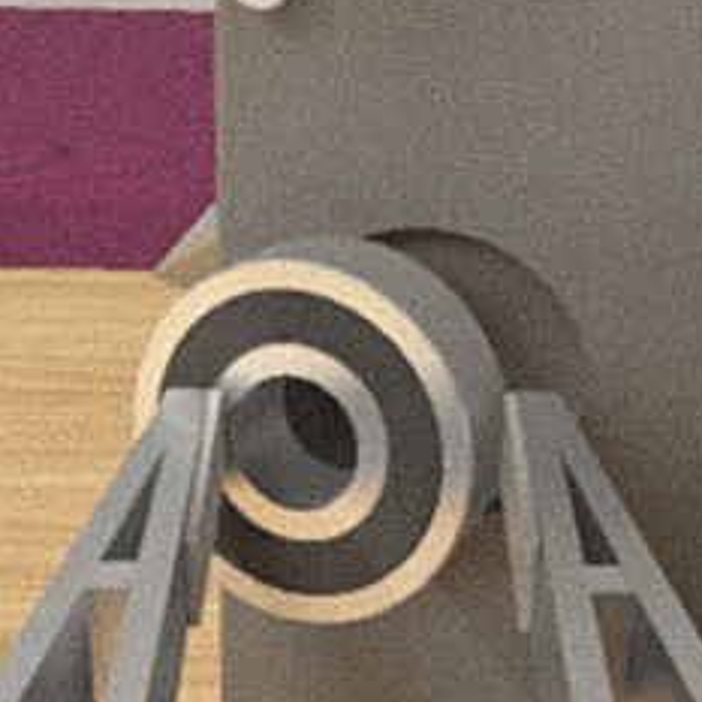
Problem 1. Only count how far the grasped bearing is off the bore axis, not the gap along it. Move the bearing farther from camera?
Yes
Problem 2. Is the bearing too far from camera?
No
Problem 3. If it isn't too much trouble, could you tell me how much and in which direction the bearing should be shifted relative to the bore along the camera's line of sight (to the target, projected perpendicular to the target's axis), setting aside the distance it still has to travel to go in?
1.1 mm away from the camera
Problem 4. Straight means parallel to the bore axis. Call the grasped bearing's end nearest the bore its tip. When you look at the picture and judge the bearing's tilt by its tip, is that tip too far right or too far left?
The tip is too far right.
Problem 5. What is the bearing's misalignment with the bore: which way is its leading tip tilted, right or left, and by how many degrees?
Right, 14 degrees
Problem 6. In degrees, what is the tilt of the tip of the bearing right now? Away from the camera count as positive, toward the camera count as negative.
+5°
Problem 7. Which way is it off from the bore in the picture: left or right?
Left
